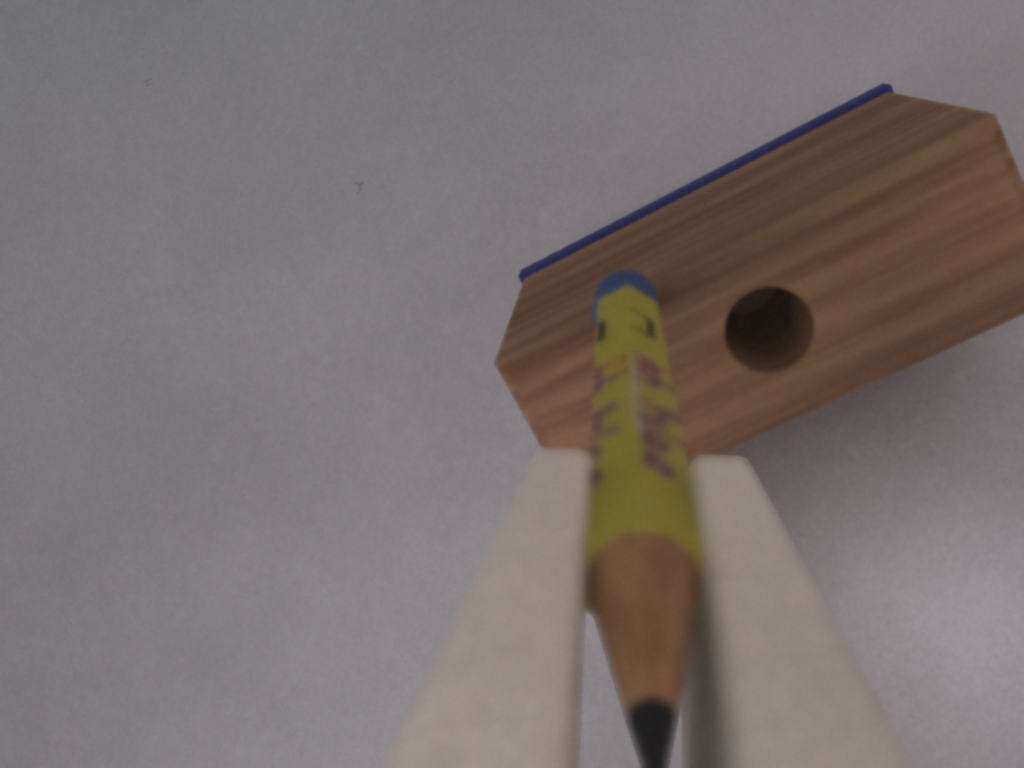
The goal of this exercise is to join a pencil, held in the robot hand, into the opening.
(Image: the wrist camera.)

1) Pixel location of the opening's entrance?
x=769, y=330
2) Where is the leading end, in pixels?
x=625, y=299
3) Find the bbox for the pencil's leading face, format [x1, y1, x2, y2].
[601, 277, 648, 322]
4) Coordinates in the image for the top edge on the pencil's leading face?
x=625, y=277
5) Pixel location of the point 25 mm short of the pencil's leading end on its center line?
x=628, y=357
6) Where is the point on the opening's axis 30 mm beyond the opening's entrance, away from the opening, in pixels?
x=812, y=411
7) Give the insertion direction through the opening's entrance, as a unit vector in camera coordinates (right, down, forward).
[0.08, -0.30, 0.95]
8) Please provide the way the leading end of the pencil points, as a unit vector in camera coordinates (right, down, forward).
[0.08, -0.30, 0.95]
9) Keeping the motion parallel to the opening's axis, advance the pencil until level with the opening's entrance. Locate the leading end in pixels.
x=625, y=297
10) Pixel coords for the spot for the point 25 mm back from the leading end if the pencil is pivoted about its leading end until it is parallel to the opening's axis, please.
x=628, y=358
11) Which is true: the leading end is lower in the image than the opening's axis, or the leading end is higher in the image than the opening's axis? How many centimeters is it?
0.4 cm higher
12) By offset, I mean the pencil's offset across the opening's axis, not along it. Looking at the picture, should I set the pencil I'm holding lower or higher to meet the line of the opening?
lower
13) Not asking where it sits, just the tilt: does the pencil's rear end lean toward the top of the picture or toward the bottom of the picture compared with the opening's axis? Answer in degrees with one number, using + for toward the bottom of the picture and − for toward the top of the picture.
0
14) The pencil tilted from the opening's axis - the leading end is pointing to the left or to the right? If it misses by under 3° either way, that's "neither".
neither
